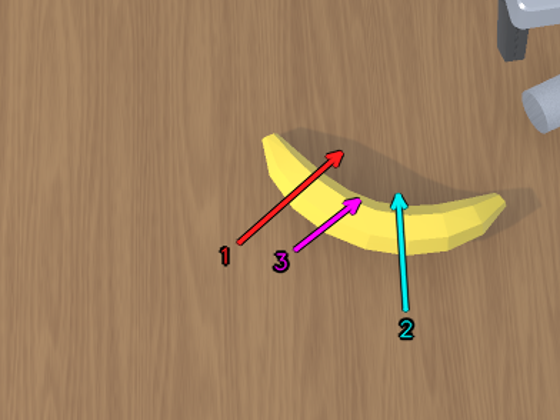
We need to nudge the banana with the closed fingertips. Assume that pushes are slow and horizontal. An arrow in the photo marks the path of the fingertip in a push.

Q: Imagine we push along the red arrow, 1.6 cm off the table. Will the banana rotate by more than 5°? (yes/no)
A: yes
